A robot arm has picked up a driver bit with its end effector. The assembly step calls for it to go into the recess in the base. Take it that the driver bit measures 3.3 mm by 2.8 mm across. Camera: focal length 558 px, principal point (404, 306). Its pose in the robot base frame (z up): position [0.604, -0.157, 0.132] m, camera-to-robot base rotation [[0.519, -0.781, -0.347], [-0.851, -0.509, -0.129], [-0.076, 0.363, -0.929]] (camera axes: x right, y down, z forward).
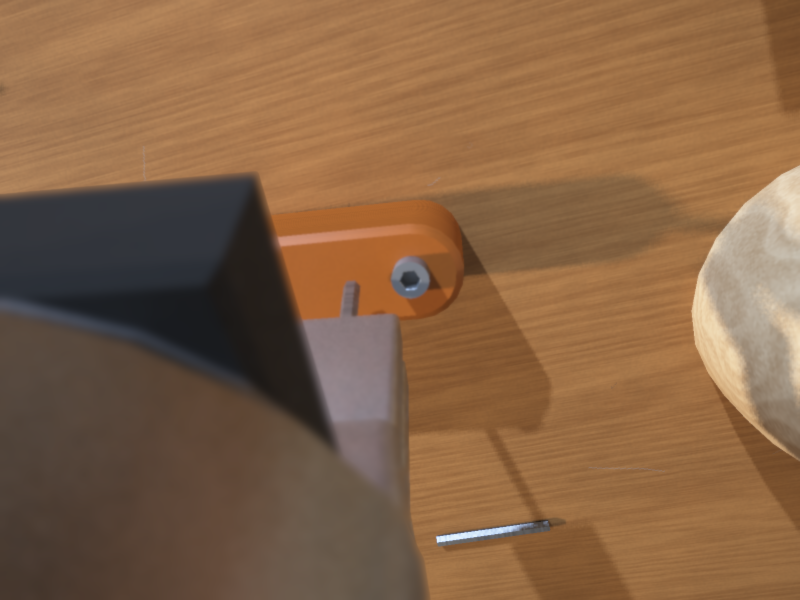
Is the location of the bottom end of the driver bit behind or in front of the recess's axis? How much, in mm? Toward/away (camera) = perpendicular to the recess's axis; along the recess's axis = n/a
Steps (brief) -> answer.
Tip at (352, 285), recess at (410, 280)
Gap along the axis ≈ 0.6 mm
Pushed straight in, it lands at (352, 284)
Its miss has a component of 23.6 px away from the viewer
Scale that way ≈ 4.88 px/mm
Offset = 23.6 / 4.88 = 4.8 mm
Final answer: behind, 4.8 mm

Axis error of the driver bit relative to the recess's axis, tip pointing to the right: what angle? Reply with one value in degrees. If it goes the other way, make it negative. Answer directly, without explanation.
-10

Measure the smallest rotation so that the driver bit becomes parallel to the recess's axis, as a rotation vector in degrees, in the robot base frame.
[-14, 15, 0]

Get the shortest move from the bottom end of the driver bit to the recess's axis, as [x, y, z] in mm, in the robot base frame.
[6.9, -8.9, 0.0]

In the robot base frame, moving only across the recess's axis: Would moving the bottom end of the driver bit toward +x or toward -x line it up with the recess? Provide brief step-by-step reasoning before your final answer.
Move to the right ≈ 10.2 mm, along [0.21, -0.98, 0.00]
Move away from the viewer ≈ -4.8 mm, along [-0.98, -0.21, 0.00]
x: 10.2 × 0.21 + -4.8 × -0.98 = 6.8 mm
Final answer: +x

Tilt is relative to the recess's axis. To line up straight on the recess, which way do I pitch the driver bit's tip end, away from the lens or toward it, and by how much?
Away from the lens, 18°
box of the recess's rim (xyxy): [400, 271, 420, 289]
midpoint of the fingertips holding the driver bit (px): (348, 357)
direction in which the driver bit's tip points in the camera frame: [0.00, -0.66, 0.75]
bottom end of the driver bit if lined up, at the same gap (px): (409, 281)
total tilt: 21°
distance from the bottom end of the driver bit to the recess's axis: 11.3 mm
